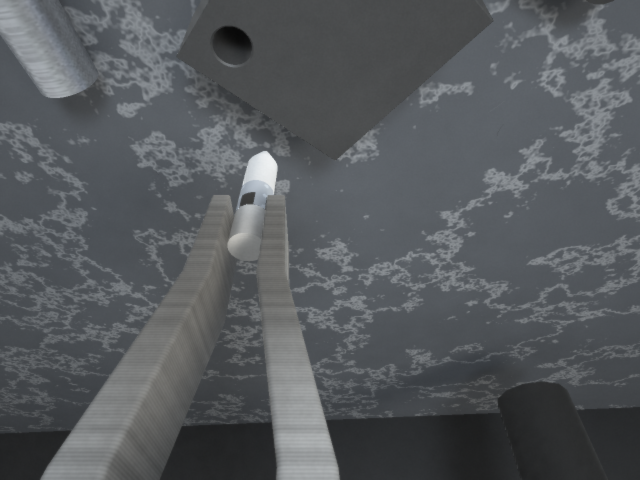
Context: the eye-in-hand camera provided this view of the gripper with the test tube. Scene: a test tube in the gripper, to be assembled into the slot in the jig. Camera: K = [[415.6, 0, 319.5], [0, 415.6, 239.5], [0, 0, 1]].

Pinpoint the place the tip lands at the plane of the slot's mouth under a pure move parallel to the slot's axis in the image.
(266, 142)

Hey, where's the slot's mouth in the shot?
(232, 47)

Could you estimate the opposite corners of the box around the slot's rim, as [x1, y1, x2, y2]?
[212, 27, 251, 65]

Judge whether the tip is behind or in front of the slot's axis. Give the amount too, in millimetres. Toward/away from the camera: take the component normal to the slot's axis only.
behind, 35.3 mm

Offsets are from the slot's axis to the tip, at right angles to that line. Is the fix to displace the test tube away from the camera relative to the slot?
No

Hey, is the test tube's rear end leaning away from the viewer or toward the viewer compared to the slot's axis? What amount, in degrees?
toward, 11°

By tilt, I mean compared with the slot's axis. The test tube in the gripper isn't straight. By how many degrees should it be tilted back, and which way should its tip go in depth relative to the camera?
11°, tip toward the camera

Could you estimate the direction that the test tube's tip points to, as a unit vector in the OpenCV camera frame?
[0.00, -0.66, 0.75]

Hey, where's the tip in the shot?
(265, 153)

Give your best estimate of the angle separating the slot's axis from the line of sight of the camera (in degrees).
29°

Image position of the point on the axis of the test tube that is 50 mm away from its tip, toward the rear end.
(248, 238)

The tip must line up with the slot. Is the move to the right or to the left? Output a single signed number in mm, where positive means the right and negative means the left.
-17.4

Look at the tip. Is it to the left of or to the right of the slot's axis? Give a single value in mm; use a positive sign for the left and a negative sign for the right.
-17.4

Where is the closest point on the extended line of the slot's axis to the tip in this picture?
(229, 58)

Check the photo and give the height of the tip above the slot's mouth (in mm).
6.7 mm

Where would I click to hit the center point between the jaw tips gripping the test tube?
(252, 223)

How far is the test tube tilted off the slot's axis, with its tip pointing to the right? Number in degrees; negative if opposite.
3

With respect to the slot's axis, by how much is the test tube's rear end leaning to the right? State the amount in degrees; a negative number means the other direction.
-3

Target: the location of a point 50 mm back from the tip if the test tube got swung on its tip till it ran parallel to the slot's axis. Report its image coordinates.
(252, 259)
